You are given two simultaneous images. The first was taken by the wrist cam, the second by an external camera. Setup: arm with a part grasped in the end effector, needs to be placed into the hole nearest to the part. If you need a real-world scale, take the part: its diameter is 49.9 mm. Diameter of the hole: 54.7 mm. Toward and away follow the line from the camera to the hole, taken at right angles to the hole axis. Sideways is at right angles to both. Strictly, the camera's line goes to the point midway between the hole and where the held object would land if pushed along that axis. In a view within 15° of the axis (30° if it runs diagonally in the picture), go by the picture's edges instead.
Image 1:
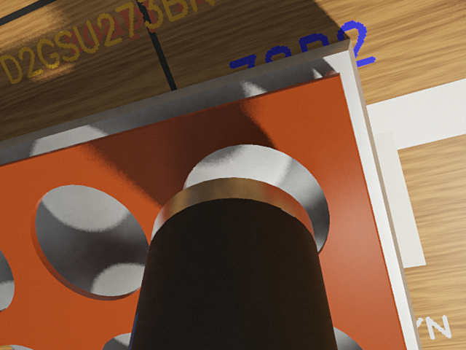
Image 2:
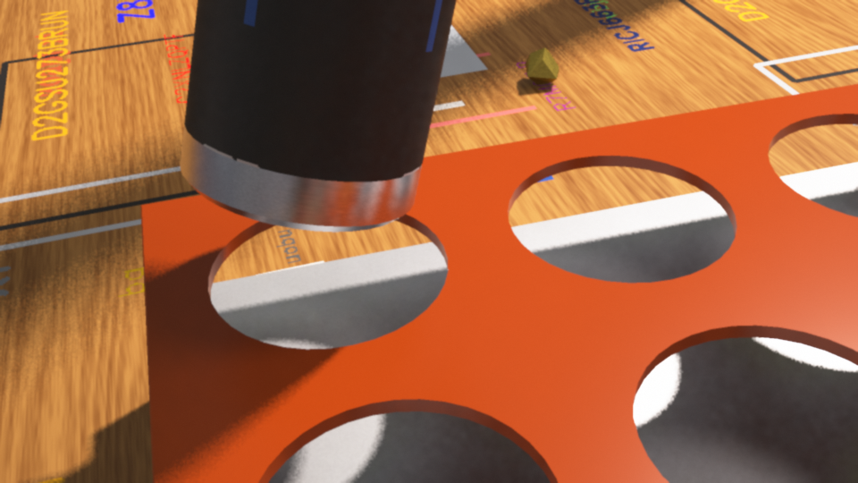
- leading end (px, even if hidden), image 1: (233, 237)
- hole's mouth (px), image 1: (252, 216)
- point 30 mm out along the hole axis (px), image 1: (231, 262)
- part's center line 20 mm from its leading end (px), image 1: (233, 287)
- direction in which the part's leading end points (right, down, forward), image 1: [0.00, -0.58, 0.81]
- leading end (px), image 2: (298, 187)
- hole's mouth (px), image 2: (328, 268)
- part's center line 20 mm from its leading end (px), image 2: (312, 97)
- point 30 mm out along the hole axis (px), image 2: (315, 155)
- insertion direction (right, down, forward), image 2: [0.03, 0.81, 0.59]
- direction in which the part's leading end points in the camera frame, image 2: [-0.20, 0.91, 0.37]
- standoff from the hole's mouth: 23 mm
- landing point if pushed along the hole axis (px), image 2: (309, 271)
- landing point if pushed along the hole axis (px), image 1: (248, 205)

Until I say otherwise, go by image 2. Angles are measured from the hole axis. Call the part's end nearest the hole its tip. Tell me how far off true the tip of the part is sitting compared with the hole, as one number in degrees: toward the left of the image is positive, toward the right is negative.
15°

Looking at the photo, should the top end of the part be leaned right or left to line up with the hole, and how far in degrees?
Left, 15°

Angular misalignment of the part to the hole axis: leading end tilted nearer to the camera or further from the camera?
nearer

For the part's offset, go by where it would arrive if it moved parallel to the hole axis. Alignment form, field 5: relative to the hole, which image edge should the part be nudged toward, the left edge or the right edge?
Right edge

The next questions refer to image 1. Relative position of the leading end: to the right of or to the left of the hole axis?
left

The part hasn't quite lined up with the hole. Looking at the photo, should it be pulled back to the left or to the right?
It should be pulled back to the right.

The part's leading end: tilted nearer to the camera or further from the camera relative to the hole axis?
nearer

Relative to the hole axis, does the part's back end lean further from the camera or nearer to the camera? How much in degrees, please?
7° further

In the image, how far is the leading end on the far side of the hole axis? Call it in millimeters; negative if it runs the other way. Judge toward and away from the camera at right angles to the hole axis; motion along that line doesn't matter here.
-3

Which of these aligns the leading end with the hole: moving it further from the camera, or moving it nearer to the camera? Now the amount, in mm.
3 mm further
